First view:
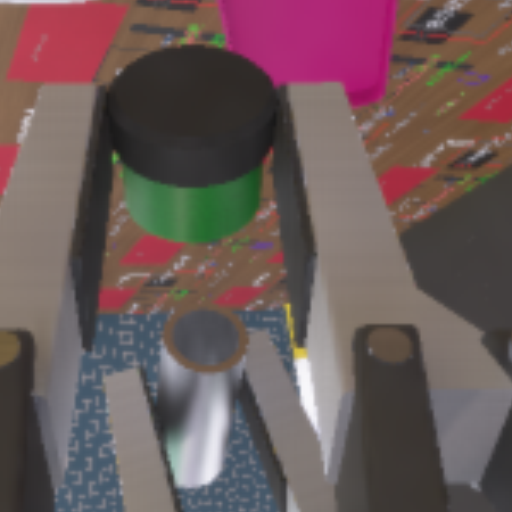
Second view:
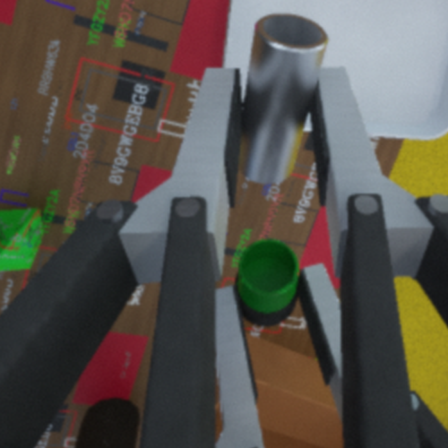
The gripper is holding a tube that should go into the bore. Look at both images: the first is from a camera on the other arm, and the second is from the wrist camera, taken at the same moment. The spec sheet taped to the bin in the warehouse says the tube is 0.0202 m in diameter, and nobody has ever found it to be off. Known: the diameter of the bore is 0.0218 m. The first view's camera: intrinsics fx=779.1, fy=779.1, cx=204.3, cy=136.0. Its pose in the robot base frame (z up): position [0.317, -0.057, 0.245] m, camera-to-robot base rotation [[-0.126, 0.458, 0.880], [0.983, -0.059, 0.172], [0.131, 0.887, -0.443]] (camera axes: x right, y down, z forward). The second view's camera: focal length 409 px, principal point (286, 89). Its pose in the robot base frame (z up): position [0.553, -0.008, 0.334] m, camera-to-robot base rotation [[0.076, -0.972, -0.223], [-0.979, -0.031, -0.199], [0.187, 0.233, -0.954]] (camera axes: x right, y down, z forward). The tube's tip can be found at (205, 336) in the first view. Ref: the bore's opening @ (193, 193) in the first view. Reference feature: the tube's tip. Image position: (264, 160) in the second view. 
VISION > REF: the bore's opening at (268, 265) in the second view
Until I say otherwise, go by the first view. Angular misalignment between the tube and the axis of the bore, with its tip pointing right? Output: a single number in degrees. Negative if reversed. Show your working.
Tip at (205, 336)
50 mm back along its center line: (188, 451)
If it were straight, that would be at (204, 445)
The difference has a component of 16.1 px left
At about 3.65 px/mm, that's 16.1 / 3.65 = 4.4 mm
Its tail end leans asin(4.4 / 50) = 5° that way, so its tip points right
Answer: 5

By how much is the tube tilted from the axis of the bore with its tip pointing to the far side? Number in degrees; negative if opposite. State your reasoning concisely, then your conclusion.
Tip at (205, 336)
50 mm back along its center line: (188, 451)
If it were straight, that would be at (204, 445)
The difference has a component of 5.6 px to the near side
At about 3.47 px/mm, that's 5.6 / 3.47 = 1.6 mm
Its tail end leans asin(1.6 / 50) = 2° that way, so its tip points to the far side
Answer: 2

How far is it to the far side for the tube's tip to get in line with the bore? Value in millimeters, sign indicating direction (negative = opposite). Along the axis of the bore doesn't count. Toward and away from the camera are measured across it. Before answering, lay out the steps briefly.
The first view: tip at (205, 336), bore at (193, 193)
The second view: tip at (264, 160), bore at (268, 265)
Let g be the gap along the axis, d the offset away from the first view's camera, and s the offset to the right in the first view
s ≈ 2.6 mm
In the first view it looks 33.2 mm out along the axis: 0.72 g - 0.7 d + 0.01 s = 33.2
In the second view it looks 32.4 mm out along the axis: 0.5 g + 0.8 d - 0.32 s = 32.4
Solving: g = 53.8 mm, d = 7.9 mm
Answer: -7.9
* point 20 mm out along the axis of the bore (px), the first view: (193, 266)
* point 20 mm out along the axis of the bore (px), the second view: (272, 236)
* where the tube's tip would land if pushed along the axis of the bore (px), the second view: (257, 249)
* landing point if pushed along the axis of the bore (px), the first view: (207, 165)

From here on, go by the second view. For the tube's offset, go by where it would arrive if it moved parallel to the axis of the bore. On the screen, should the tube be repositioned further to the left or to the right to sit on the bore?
It should be repositioned further to the right.

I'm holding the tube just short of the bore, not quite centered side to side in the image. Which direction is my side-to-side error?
Leftward.
